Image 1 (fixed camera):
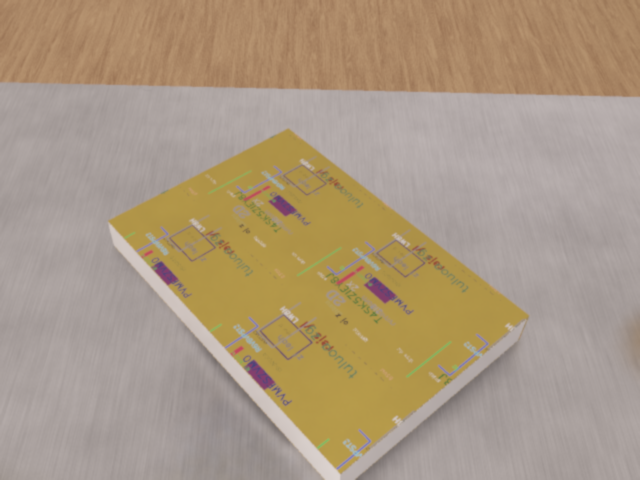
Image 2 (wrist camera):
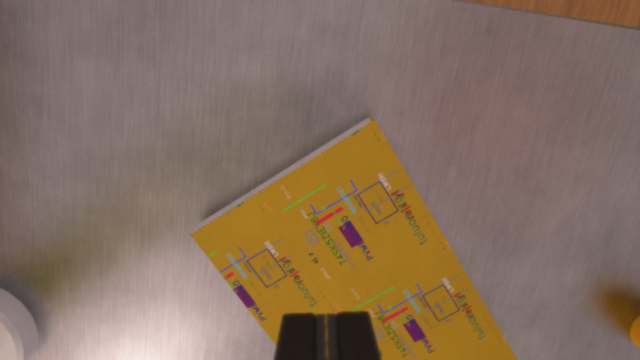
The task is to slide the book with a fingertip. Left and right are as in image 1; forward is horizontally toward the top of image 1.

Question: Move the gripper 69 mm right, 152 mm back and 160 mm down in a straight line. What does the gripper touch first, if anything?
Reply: Nothing
